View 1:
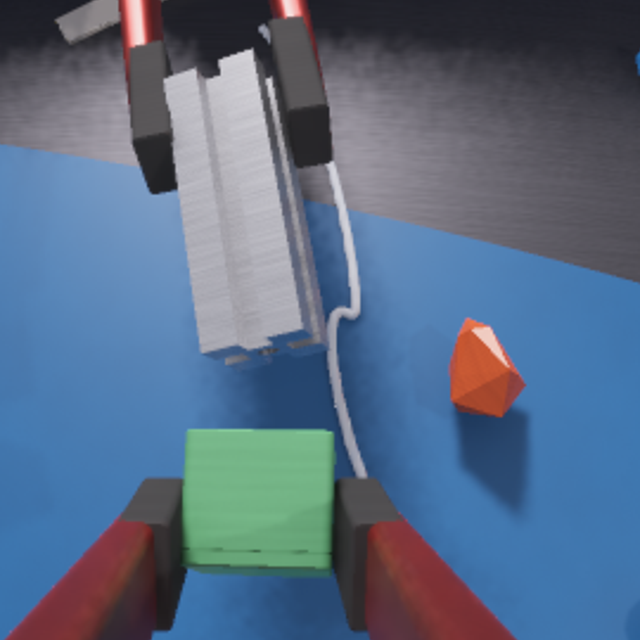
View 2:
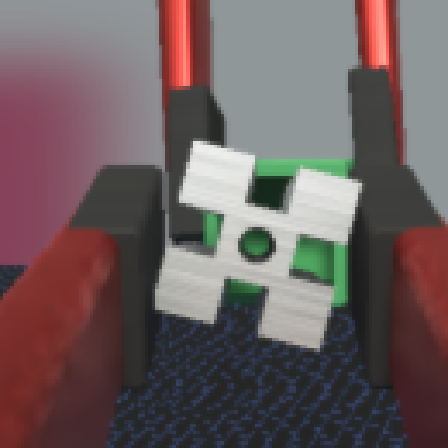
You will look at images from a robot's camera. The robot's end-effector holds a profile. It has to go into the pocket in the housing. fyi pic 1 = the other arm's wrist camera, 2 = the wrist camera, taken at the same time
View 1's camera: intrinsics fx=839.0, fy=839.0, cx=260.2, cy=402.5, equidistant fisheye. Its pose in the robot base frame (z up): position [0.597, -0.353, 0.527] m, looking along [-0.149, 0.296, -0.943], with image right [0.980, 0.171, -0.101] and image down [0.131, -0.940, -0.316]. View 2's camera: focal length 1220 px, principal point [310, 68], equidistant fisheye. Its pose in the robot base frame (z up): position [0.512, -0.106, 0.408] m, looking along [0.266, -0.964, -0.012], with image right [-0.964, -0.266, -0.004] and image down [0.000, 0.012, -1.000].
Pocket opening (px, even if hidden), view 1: [265, 444]
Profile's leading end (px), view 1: [268, 351]
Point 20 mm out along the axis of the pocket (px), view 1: [268, 344]
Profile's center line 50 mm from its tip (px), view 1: [231, 127]
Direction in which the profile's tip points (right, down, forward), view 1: [0.15, 0.97, -0.19]
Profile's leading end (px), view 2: [256, 241]
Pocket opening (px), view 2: [275, 234]
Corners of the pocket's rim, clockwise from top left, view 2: [216, 175], [333, 174], [334, 293], [218, 291]
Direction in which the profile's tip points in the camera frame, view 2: [-0.04, 0.13, 0.99]
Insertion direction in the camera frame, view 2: [0.14, 0.05, 0.99]
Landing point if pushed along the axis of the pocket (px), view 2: [275, 232]
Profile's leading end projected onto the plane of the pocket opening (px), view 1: [265, 444]
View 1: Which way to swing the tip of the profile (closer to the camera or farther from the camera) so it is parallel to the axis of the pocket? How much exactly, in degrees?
Closer, 3.8°
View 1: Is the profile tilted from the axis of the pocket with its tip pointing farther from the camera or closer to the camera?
Farther
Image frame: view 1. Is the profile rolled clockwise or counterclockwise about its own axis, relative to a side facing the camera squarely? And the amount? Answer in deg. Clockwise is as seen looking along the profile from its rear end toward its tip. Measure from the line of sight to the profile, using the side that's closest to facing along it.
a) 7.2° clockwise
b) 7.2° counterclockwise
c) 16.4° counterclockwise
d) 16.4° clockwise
d
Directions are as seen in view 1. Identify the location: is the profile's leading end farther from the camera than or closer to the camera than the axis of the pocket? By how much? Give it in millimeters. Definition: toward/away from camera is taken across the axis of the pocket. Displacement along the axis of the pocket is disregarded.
Closer, 0.3 mm
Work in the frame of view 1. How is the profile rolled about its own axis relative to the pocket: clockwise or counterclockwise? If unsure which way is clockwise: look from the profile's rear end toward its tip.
Clockwise
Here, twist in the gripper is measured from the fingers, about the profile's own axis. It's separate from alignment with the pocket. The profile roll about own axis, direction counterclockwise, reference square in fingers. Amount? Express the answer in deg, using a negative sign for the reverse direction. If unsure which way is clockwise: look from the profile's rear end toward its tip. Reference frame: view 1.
-14.4
